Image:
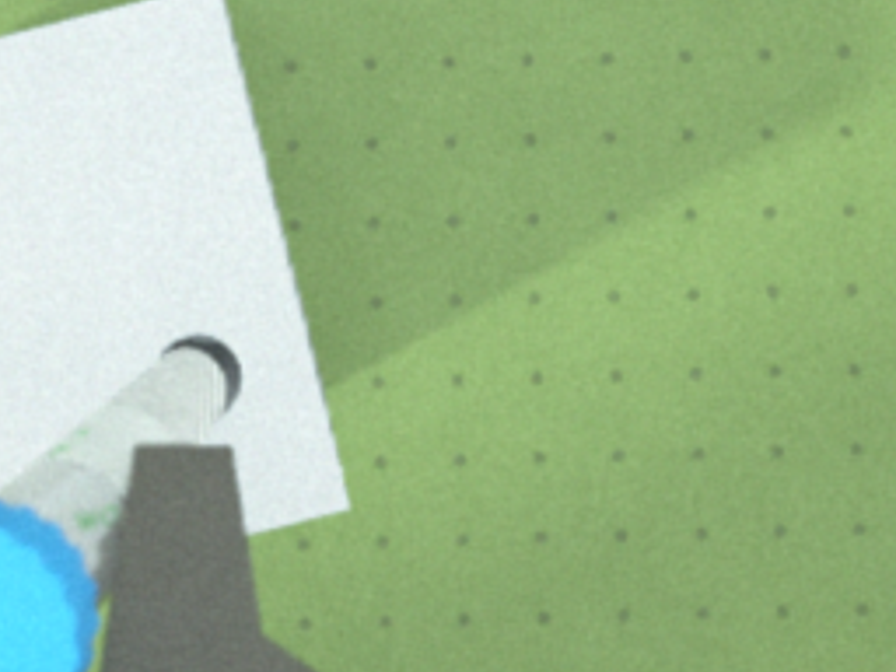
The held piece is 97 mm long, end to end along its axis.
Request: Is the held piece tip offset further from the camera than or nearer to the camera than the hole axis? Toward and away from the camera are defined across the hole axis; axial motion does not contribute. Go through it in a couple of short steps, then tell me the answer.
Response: Tip at (186, 390), hole at (199, 379)
Gap along the axis ≈ 11.4 mm
Pushed straight in, it lands at (189, 366)
Its miss has a component of 11.4 px nearer to the camera
Scale that way ≈ 7.46 px/mm
Offset = 11.4 / 7.46 = 1.5 mm
Final answer: nearer

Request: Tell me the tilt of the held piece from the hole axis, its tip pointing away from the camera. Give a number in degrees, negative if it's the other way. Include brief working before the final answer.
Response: Tip at (186, 390)
50 mm back along its center line: (114, 471)
If it were straight, that would be at (160, 551)
The difference has a component of 69.7 px nearer to the camera
At about 11.42 px/mm, that's 69.7 / 11.42 = 6.1 mm
Its tail end leans asin(6.1 / 50) = 7° that way, so its tip points further from the camera
Final answer: +7

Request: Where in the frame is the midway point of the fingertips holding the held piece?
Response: (54, 541)

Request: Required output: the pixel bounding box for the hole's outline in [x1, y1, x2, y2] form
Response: [156, 336, 242, 422]

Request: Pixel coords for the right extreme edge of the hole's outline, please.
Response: (242, 385)

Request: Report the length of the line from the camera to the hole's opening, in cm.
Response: 18.4 cm

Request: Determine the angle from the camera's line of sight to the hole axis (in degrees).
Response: 15°

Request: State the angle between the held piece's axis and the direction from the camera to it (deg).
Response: 11°

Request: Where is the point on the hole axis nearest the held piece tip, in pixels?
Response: (196, 404)

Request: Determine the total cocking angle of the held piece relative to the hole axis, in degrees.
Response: 9°
